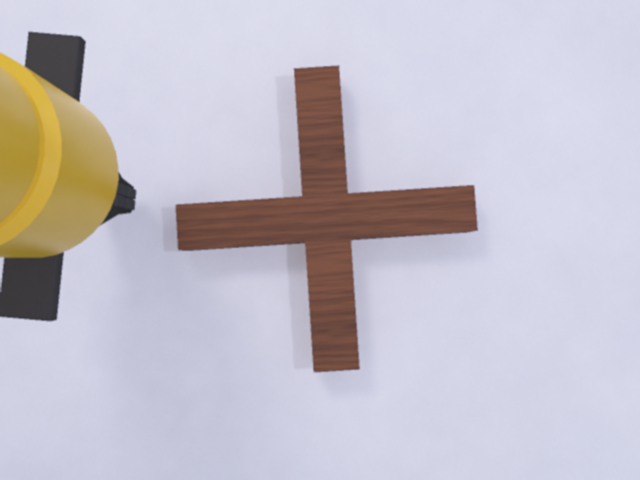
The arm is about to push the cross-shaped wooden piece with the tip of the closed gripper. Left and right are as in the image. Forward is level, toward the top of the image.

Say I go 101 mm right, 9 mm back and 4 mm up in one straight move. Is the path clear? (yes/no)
no
